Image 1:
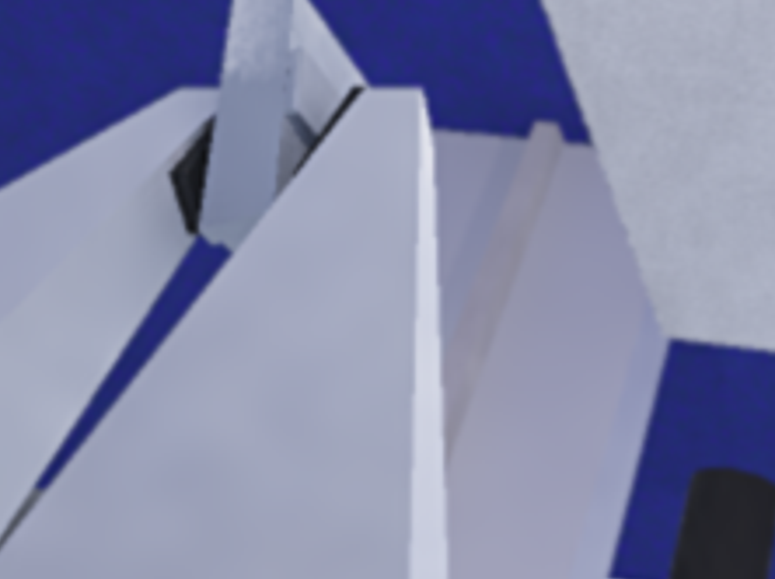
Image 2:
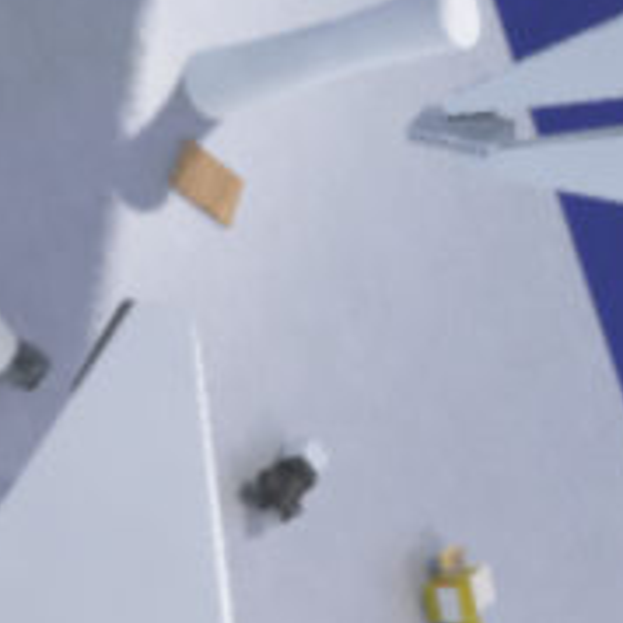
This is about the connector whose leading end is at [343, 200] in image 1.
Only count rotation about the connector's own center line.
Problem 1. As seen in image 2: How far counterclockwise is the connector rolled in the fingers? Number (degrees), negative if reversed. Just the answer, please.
-14

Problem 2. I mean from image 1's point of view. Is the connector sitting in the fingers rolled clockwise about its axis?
no

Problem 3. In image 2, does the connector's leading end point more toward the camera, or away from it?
toward

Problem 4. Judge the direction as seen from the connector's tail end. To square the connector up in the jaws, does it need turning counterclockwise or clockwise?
clockwise

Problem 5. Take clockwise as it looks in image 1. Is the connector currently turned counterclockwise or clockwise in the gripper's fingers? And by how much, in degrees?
counterclockwise, 14°
